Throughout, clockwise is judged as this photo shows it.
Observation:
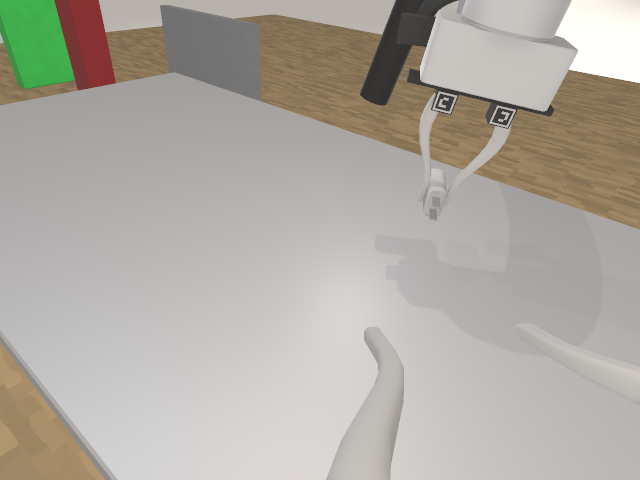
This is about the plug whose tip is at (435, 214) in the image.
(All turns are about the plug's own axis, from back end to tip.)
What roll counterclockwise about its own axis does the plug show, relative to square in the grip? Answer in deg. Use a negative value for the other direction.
7
